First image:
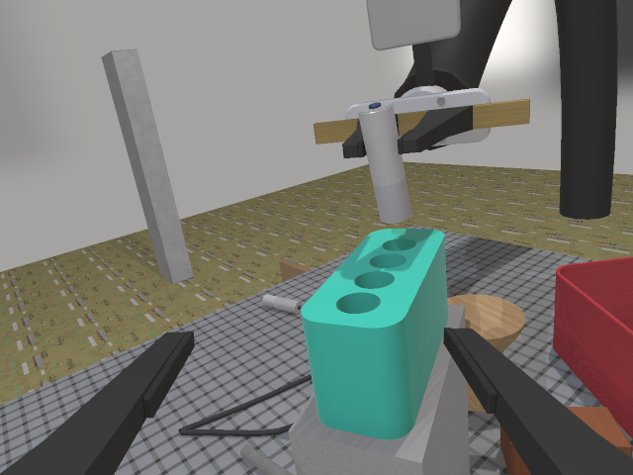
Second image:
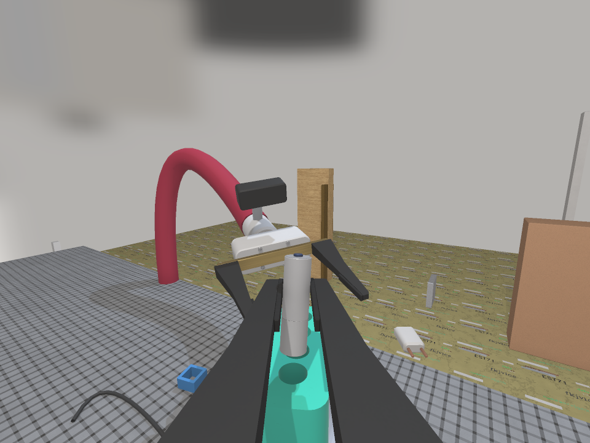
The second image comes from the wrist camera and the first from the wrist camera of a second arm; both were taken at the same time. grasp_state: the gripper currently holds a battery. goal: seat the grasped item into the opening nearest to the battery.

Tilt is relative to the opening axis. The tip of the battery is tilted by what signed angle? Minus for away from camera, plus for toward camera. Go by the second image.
+9.5°
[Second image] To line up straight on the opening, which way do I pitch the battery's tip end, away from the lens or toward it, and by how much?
Away from the lens, 9.5°
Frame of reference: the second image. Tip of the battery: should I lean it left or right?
Right.
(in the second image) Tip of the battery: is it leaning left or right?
Left.
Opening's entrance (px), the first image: x=399, y=244
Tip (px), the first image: x=396, y=216
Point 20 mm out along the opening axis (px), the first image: x=395, y=203
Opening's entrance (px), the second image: x=292, y=373
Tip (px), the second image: x=293, y=350
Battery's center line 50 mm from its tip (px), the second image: x=298, y=256
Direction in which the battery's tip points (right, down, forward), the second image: [-0.05, 1.00, 0.03]
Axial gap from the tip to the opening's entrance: 13.6 mm
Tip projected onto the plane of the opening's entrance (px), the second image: x=293, y=372
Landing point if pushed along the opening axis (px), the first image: x=398, y=244
